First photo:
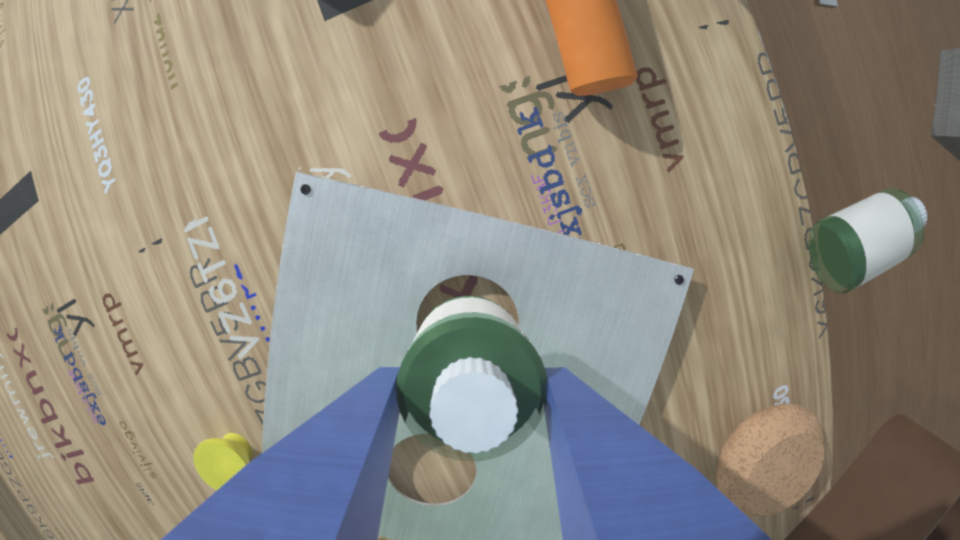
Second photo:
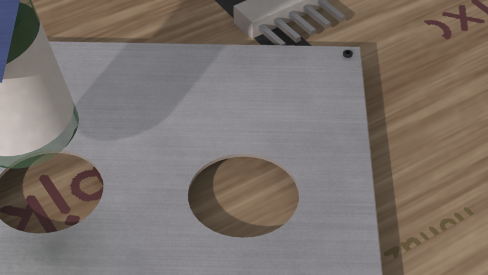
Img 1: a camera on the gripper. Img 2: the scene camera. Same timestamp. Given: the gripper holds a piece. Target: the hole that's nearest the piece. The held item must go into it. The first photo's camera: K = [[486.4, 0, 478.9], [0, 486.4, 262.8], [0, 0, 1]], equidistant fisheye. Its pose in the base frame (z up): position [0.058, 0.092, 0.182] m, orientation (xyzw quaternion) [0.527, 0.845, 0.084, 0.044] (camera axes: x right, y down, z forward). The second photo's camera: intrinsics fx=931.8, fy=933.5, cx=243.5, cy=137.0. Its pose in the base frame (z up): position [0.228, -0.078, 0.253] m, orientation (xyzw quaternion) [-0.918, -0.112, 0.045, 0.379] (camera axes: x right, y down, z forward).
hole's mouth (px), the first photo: (467, 325)
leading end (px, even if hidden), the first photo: (469, 347)
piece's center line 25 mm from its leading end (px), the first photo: (470, 365)
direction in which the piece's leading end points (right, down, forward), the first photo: [-0.03, -0.03, 1.00]
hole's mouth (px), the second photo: (47, 189)
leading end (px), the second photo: (31, 134)
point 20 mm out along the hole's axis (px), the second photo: (38, 150)
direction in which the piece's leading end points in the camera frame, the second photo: [0.16, 0.68, 0.71]
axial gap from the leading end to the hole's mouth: 26.9 mm
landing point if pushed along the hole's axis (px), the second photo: (43, 188)
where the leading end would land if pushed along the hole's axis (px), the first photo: (469, 321)
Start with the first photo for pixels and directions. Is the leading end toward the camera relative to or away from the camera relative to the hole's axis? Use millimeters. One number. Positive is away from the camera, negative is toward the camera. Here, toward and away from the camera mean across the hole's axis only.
-1.5
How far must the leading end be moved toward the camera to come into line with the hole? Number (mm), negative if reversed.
-1.5
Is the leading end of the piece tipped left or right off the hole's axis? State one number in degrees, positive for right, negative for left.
-1
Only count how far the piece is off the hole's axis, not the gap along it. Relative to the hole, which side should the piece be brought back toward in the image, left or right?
Left
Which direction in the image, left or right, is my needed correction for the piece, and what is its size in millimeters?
Left, 0.8 mm
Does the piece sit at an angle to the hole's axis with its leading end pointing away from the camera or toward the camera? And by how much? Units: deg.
9° away
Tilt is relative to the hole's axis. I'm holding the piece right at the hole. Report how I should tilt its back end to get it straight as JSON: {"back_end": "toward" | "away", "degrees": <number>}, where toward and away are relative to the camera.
{"back_end": "away", "degrees": 9}
